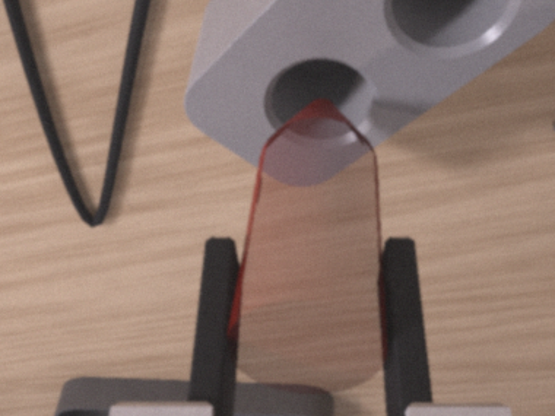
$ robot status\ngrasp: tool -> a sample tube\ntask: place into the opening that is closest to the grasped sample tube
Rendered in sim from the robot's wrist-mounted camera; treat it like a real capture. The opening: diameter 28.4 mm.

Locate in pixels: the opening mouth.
(321, 106)
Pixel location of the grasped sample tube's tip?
(321, 109)
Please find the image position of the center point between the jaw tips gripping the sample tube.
(309, 256)
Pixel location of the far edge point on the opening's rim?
(320, 143)
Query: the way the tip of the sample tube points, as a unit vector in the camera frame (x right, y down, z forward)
[0.06, -0.69, 0.72]
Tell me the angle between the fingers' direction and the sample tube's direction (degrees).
13
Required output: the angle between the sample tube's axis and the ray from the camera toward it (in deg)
32
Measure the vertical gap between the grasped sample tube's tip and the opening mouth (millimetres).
8
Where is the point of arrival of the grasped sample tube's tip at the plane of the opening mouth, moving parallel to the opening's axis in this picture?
(322, 91)
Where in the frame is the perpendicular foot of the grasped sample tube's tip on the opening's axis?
(321, 124)
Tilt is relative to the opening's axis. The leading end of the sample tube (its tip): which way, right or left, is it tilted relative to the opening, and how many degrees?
Right, 2°
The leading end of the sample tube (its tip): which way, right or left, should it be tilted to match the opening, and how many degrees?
Left, 2°
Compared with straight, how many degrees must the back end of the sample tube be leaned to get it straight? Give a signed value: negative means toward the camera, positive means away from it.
+7°
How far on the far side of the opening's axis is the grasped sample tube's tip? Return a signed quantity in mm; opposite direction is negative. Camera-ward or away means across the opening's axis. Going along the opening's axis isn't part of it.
-5
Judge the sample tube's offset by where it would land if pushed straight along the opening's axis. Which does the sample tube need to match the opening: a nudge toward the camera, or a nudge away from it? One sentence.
It needs a nudge away from the camera.
